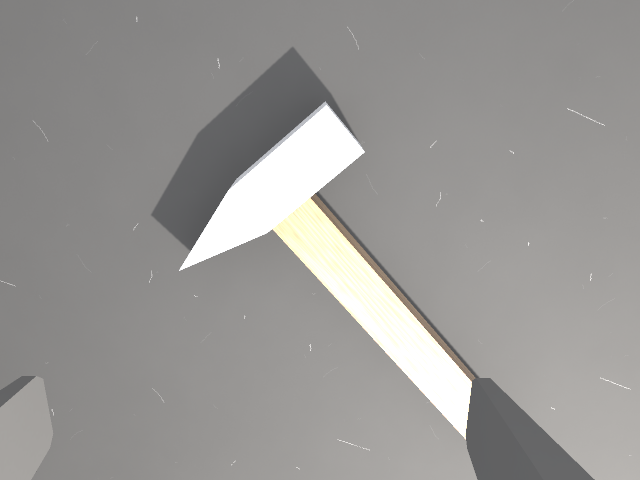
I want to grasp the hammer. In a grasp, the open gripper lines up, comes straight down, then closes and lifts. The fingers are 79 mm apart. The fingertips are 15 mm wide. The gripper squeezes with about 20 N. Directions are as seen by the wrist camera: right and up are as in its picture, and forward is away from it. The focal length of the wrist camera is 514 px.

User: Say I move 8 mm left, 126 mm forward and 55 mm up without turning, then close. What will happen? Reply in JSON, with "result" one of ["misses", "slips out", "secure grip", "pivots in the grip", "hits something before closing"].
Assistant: {"result": "misses"}

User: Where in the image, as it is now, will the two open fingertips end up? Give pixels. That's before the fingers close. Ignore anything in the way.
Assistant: [182, 185] and [365, 187]

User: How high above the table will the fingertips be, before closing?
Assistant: 28 mm
